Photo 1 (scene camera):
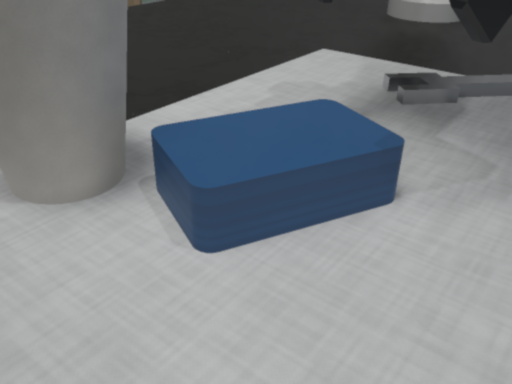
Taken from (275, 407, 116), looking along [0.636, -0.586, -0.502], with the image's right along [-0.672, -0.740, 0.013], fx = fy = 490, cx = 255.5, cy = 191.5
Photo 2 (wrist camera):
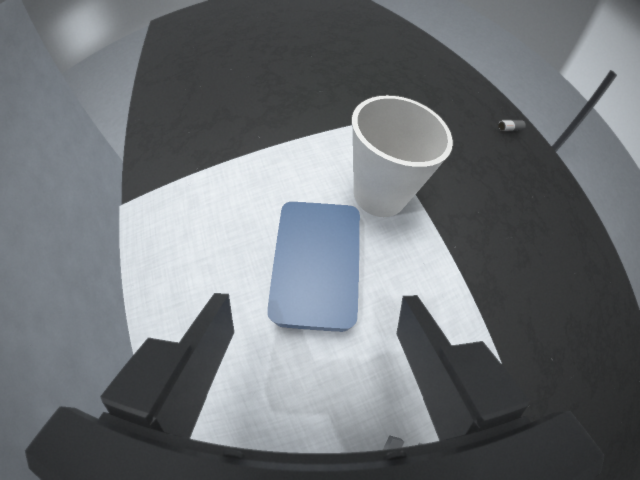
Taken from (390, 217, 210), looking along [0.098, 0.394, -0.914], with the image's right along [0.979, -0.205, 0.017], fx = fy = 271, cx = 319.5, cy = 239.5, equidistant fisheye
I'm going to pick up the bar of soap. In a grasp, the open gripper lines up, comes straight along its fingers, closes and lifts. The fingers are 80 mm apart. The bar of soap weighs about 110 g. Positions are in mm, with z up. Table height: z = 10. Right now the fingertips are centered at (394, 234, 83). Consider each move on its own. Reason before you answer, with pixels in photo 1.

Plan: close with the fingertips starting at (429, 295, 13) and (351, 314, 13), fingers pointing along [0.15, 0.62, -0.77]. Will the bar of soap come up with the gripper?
Open fingertips: (204, 177) and (306, 284)
Their height above the table: 3 mm
Way in: a finger hits the bar of soap at (265, 114).
Answer: No.

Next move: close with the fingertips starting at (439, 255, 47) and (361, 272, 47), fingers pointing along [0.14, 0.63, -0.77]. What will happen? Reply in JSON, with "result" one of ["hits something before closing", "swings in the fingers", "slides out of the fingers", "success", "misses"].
Open fingertips: (257, 78) and (374, 140)
Their height above the table: 37 mm
Way in: clear.
Between the pads: nothing. They close 5 mm short of it.
Answer: {"result": "misses"}

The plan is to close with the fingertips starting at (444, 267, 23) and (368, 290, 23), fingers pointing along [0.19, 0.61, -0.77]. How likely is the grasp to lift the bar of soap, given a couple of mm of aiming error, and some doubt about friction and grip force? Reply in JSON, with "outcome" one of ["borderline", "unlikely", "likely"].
Open fingertips: (231, 129) and (319, 210)
Their height above the table: 13 mm
Way in: clear.
The fingers overlap it by 27 mm from their tips.
Width at the pads: 58 mm
Once gripped, the pads press on it head-on.
Weight: about 110 g
Center of mass: (275, 164)
The pads can hold that.
Answer: {"outcome": "likely"}
